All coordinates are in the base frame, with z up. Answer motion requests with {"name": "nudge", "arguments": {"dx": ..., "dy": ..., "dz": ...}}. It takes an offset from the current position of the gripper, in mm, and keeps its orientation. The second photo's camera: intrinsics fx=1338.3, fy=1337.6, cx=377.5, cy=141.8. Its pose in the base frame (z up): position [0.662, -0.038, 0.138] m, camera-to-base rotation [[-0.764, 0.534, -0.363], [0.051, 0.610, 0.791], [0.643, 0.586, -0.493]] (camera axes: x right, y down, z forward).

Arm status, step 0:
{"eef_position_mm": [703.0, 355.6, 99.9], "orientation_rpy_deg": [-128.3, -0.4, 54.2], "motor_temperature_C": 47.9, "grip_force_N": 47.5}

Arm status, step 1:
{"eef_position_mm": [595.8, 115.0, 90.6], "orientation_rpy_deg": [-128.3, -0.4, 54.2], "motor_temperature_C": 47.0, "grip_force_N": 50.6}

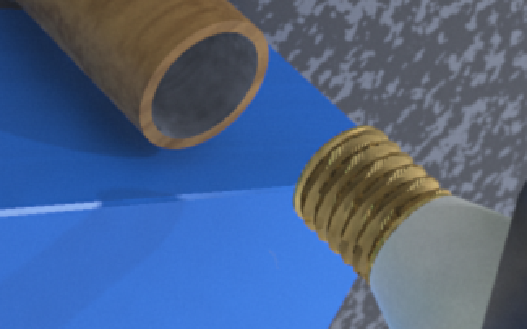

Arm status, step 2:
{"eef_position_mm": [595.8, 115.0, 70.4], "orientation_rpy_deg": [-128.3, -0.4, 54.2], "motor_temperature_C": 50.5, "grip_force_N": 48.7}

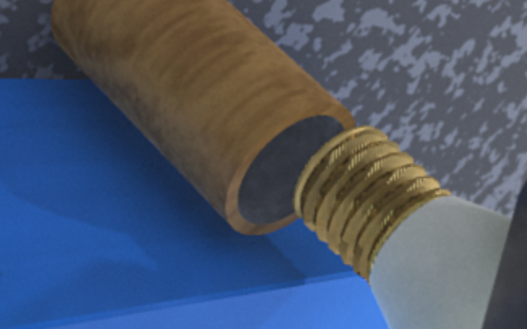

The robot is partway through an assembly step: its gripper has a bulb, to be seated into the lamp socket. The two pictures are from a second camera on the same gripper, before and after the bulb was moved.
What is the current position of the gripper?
[595.8, 115.0, 70.4]
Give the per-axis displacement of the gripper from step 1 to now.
[0.0, 0.0, -20.2]
